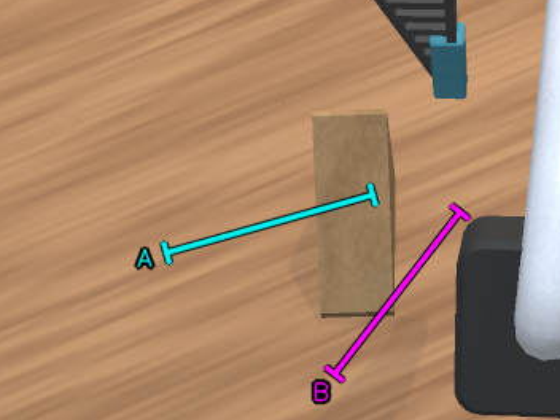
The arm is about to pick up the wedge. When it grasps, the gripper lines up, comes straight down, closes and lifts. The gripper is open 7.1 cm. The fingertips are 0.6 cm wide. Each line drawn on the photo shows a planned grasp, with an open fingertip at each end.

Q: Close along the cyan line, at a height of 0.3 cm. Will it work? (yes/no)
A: no
